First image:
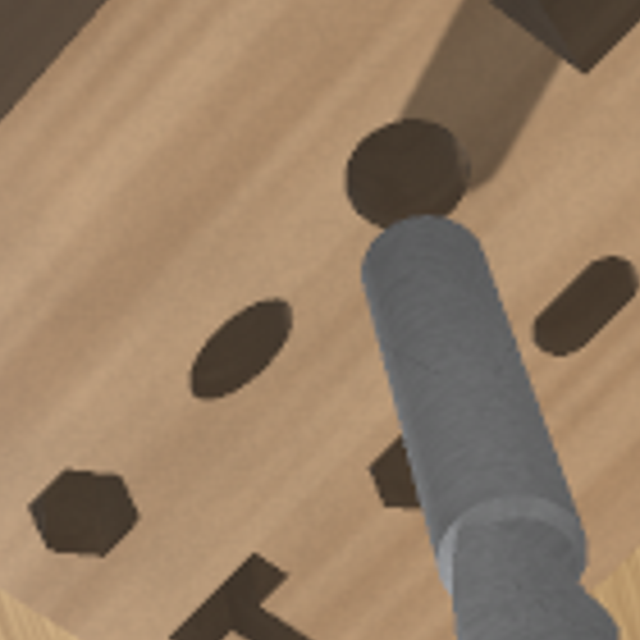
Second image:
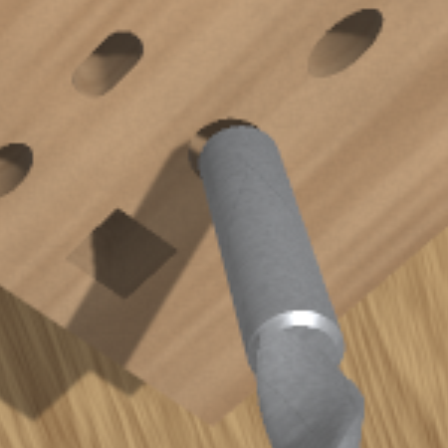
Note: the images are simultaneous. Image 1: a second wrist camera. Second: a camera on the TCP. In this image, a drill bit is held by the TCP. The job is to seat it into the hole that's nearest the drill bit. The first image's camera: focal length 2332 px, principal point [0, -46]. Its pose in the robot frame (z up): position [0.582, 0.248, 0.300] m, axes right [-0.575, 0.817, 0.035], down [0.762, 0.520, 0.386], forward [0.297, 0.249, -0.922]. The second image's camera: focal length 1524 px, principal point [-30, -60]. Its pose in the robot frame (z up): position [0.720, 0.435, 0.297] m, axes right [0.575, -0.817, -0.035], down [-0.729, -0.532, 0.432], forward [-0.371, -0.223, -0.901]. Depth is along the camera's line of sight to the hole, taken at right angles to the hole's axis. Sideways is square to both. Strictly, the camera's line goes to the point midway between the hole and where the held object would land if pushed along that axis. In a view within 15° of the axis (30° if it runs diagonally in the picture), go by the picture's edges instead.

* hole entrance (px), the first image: [407, 175]
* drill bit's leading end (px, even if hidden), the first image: [421, 262]
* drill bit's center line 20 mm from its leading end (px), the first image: [462, 394]
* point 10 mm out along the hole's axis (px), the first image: [429, 230]
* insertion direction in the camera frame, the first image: [-0.03, -0.39, 0.92]
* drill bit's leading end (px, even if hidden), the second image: [237, 156]
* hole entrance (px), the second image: [228, 153]
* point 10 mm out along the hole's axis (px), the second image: [237, 194]
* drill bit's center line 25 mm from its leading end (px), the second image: [270, 267]
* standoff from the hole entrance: 0.0077 m
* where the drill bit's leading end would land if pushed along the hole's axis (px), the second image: [230, 125]
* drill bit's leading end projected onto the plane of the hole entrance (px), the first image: [404, 220]
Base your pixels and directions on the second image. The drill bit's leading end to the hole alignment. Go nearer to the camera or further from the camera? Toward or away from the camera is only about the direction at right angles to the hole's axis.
further
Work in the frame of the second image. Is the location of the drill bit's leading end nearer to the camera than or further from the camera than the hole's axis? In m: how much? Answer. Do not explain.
nearer, 0.0044 m
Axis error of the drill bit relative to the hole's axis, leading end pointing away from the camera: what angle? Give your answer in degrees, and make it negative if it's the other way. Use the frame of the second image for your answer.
+1
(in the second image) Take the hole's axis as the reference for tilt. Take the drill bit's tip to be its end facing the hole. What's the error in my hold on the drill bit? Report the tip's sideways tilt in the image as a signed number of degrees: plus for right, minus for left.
-2°
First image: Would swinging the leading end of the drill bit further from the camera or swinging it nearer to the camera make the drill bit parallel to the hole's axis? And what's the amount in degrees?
further, 1 deg
